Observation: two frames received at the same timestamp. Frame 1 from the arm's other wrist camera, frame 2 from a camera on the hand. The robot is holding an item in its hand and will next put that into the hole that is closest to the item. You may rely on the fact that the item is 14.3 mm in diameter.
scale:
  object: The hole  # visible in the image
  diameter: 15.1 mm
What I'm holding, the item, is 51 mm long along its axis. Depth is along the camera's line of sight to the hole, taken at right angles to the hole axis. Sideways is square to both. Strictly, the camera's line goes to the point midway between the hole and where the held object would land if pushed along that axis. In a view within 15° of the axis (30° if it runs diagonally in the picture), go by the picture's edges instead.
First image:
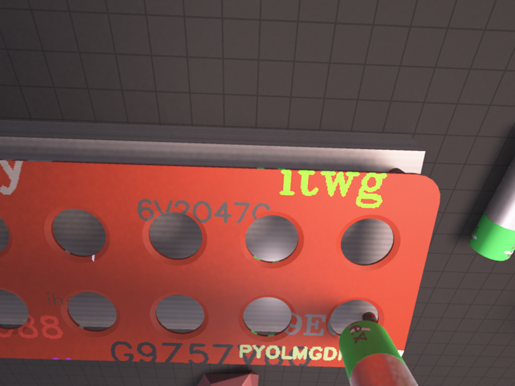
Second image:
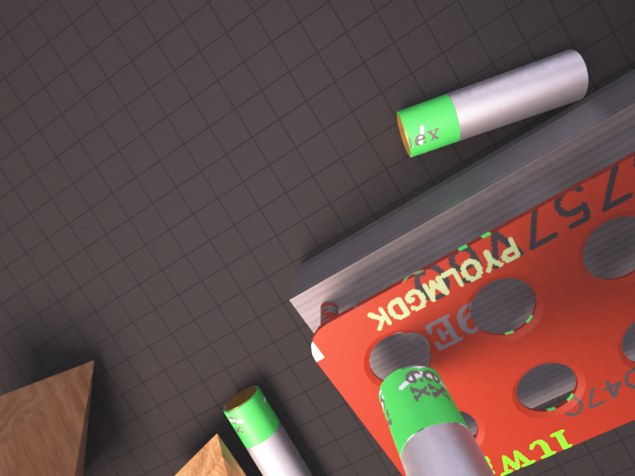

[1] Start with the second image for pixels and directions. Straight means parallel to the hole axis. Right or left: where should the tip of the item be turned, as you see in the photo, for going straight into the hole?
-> right
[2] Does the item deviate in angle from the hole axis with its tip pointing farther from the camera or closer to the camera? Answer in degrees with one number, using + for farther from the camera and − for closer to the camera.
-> -10
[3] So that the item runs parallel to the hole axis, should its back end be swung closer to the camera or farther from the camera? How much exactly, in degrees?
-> closer, 10°
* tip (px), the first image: [363, 342]
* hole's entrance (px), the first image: [355, 321]
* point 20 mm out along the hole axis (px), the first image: [377, 377]
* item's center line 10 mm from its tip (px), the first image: [374, 366]
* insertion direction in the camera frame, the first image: [0.00, -0.34, 0.94]
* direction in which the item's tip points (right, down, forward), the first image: [0.06, -0.15, 0.99]
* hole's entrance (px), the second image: [400, 361]
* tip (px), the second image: [409, 387]
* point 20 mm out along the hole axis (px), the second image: [420, 426]
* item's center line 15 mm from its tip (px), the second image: [437, 449]
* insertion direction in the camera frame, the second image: [0.00, -0.34, 0.94]
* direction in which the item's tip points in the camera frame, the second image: [-0.15, -0.45, 0.88]
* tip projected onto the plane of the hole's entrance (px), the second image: [401, 362]
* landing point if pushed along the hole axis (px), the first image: [355, 321]
